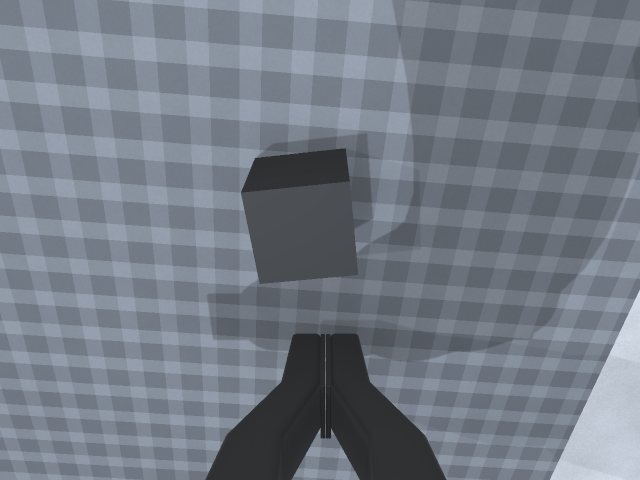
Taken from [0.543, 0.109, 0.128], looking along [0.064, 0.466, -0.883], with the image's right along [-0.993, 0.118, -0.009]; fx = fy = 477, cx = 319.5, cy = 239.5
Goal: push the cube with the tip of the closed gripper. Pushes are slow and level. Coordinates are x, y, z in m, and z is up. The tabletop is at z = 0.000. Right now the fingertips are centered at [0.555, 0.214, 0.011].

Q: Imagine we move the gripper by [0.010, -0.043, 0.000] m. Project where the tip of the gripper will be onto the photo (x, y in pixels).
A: [274, 246]

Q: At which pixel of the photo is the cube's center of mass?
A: [304, 213]

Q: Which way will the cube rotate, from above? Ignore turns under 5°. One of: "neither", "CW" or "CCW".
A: CW

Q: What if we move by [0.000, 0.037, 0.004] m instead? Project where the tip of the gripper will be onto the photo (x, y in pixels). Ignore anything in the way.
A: [337, 447]

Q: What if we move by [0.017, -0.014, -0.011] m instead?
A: [270, 309]

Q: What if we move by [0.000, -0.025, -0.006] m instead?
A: [316, 283]
